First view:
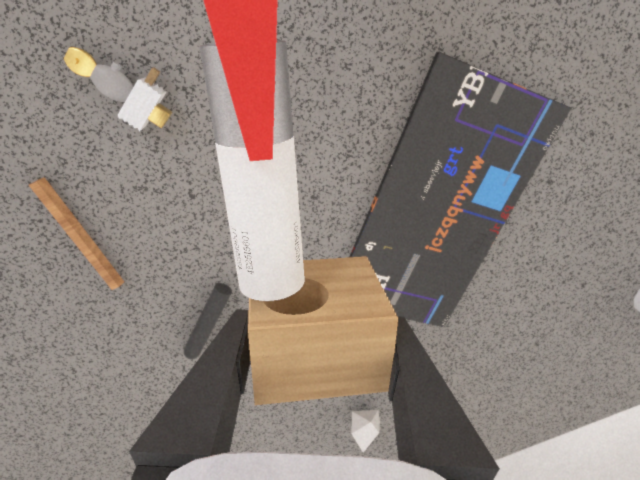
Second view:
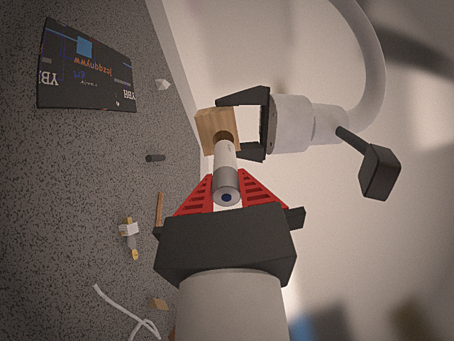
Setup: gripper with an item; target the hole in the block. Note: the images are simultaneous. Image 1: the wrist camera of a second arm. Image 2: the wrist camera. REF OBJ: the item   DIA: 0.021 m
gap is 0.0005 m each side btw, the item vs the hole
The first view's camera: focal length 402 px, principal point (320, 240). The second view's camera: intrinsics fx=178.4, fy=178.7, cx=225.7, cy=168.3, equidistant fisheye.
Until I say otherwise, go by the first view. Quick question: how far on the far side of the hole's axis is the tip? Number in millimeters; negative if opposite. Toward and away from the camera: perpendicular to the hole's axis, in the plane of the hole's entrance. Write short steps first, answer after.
The first view: tip at (272, 282), hole at (295, 294)
The second view: tip at (224, 148), hole at (223, 140)
Let g be the gap along the axis, d the offset away from the first view's camera, and s the offset to the right in the first view
s ≈ -7.4 mm
In the first view it looks 4.1 mm out along the axis: 0.83 g + 0.55 d + 0.02 s = 4.1
In the second view it looks 1.5 mm across the axis (right is positive): -0.98 d - 0.18 s = 1.5
Solving: g = 5.2 mm, d = -0.2 mm
=> -0.2
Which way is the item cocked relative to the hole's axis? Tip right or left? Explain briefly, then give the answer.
Tip at (272, 282)
30 mm back along its center line: (261, 195)
If it were straight, that would be at (267, 194)
The difference has a component of 5.9 px left
At about 3.47 px/mm, that's 5.9 / 3.47 = 1.7 mm
Its back end leans asin(1.7 / 30) = 3° that way, so its tip points right
=> right
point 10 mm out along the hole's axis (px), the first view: (294, 268)
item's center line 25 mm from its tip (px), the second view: (225, 162)
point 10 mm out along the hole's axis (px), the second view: (223, 144)
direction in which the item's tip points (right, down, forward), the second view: [-0.03, -0.58, 0.82]
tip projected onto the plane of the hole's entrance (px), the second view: (224, 146)
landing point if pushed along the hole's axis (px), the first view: (272, 296)
